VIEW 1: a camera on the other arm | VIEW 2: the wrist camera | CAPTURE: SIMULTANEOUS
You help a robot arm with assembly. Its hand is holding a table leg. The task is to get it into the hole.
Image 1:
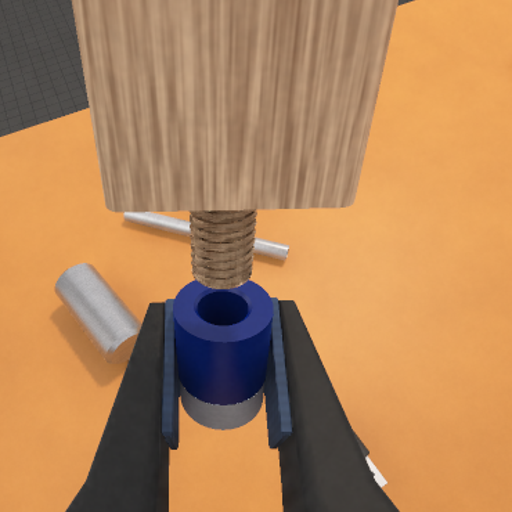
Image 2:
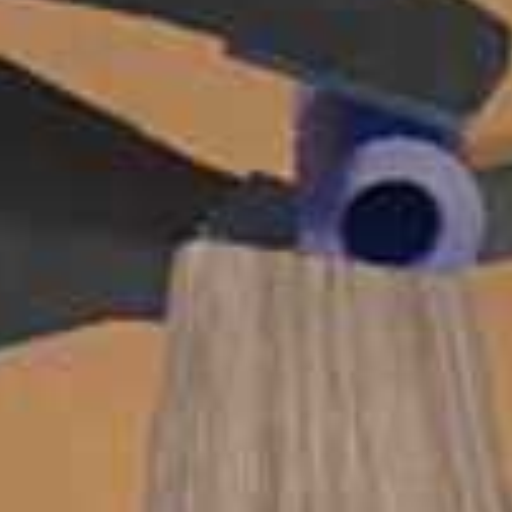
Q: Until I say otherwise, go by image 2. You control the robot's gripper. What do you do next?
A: Move the table leg 9.0 mm to the right and 3.7 mm further from the camera. Then slide it straight in.
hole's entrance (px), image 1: x=222, y=305
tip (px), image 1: x=222, y=271
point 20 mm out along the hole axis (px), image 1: x=224, y=198
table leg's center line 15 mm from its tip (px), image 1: x=223, y=160
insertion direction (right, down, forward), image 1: [0.04, 0.78, 0.62]
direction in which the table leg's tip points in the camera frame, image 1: [0.03, 0.78, 0.62]
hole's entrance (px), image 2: x=391, y=228
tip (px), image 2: x=293, y=288
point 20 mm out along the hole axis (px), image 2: x=410, y=346
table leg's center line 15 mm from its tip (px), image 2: x=300, y=388
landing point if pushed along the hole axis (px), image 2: x=287, y=206
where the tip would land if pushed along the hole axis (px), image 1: x=221, y=348
